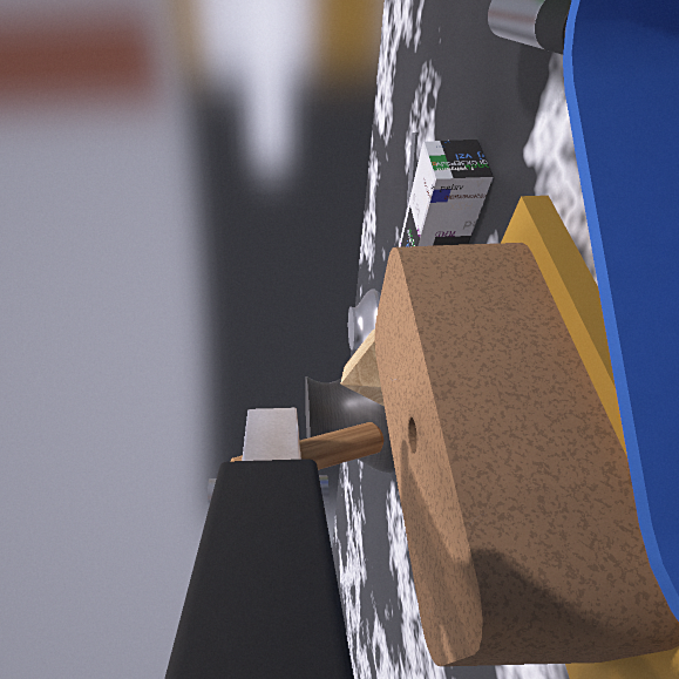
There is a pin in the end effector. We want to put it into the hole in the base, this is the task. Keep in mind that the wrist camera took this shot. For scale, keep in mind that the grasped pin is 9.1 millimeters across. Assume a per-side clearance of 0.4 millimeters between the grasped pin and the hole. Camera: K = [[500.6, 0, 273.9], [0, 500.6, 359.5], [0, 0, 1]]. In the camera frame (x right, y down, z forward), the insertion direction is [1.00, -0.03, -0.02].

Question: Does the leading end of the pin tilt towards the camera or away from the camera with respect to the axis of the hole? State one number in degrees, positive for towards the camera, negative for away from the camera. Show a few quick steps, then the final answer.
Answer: If it were straight, the pin would be seen about 80° from end-on
It's seen about 63° from end-on
Its rear end leans 80 - 63 = 17° towards the camera, so its leading end points away from the camera
So: -17

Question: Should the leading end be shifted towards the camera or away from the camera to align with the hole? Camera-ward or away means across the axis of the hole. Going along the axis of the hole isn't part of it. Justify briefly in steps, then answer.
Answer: Leading end at [377, 436], hole at [412, 435]
Gap along the axis ≈ 8.2 mm
Pushed straight in, it lands at [406, 435]
Its miss has a component of 5.6 px away from the camera
Scale that way ≈ 0.87 px/mm
Offset = 5.6 / 0.87 = 6.4 mm
So: towards
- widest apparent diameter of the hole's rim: 36 px
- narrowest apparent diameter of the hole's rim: 9 px
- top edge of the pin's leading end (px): [375, 425]
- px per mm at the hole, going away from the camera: 0.9
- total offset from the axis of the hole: 6.5 mm
